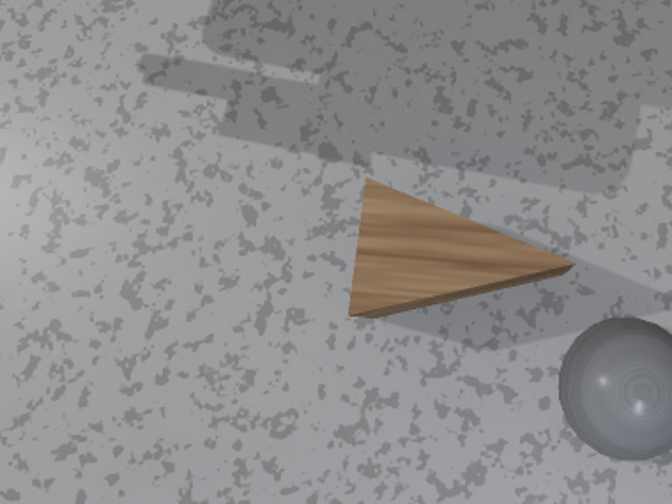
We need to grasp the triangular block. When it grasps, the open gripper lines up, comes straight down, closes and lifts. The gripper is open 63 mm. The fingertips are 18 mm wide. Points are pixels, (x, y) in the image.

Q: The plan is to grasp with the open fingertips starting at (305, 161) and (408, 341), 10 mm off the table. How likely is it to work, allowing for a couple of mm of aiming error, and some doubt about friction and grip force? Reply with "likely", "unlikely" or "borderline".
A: borderline
